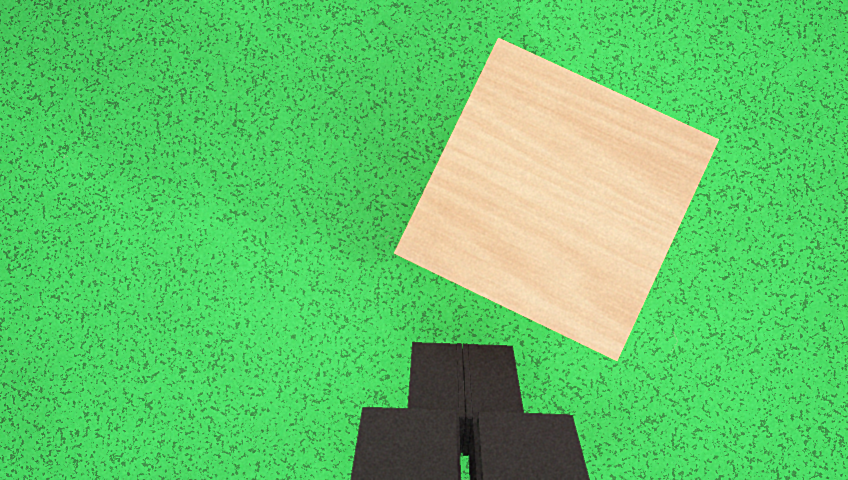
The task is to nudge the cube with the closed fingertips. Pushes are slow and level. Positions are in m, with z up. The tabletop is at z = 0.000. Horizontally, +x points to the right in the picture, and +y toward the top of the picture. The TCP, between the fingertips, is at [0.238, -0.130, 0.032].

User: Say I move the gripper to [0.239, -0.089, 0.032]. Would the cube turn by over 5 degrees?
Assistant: Yes
